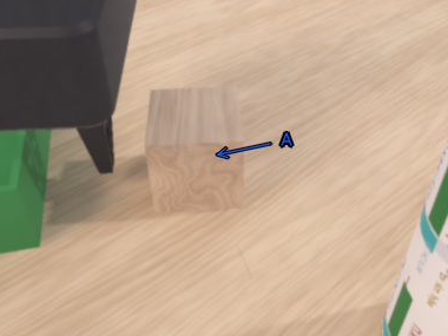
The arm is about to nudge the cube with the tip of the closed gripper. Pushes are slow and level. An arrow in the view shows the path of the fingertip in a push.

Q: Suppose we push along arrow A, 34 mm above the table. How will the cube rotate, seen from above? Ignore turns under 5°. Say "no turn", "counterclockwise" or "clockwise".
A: clockwise
